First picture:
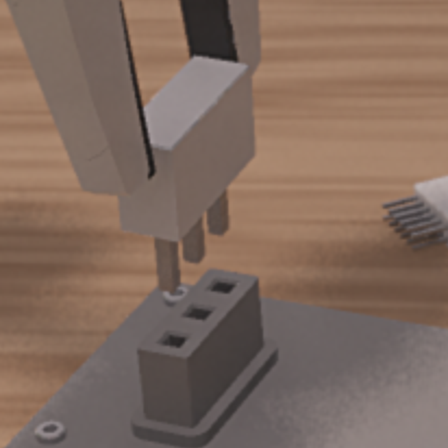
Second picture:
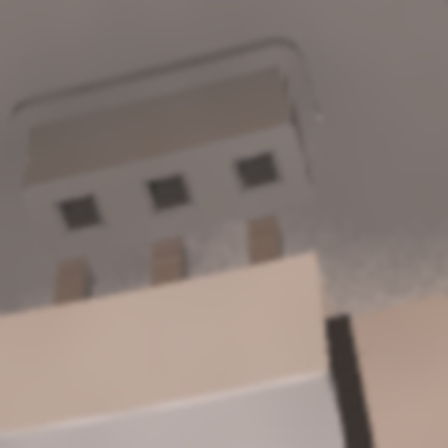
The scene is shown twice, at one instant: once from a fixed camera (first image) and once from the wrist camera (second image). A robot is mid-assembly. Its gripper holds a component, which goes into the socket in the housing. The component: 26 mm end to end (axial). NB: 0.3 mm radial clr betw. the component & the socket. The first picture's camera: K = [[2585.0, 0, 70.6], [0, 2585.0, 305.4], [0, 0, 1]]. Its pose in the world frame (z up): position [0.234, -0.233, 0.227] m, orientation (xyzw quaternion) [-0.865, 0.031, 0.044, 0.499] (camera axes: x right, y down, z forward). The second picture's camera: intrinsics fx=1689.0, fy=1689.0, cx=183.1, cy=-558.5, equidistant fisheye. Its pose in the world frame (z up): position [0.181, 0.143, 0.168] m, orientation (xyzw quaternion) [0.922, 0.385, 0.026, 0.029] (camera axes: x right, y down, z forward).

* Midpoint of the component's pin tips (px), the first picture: (194, 258)
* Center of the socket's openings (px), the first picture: (198, 311)
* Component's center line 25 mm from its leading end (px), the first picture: (183, 106)
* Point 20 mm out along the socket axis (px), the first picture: (187, 190)
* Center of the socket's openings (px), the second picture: (168, 196)
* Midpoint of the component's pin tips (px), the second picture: (170, 251)
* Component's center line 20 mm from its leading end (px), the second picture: (167, 402)
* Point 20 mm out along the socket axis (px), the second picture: (173, 321)
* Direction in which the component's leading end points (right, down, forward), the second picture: [0.00, -0.13, 0.99]
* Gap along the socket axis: 9 mm
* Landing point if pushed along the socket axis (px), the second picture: (168, 198)
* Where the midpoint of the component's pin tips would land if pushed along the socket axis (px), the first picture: (199, 312)
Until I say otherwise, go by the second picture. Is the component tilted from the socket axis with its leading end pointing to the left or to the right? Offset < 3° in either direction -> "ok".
ok
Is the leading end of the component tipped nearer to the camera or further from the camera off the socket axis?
Nearer
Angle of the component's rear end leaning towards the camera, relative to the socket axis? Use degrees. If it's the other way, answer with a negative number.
-3
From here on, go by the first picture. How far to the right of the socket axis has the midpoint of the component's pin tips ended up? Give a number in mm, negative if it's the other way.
0
